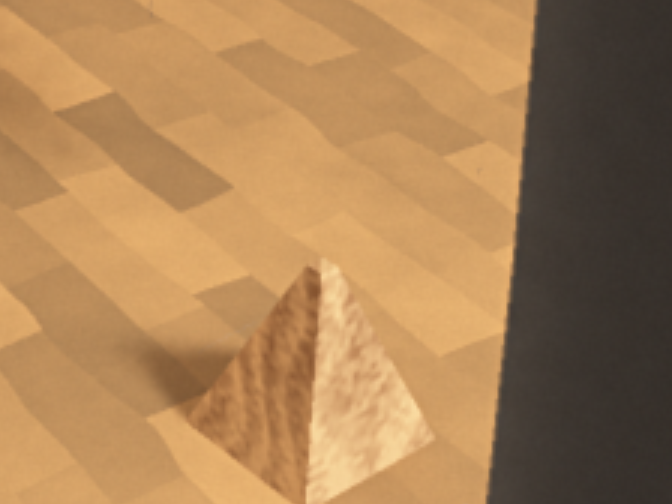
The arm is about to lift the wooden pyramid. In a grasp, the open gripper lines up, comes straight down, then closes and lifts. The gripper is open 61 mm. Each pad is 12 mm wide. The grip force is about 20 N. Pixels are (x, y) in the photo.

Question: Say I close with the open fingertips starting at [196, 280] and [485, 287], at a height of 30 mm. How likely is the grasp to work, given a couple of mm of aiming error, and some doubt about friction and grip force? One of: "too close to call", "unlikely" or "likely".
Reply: unlikely
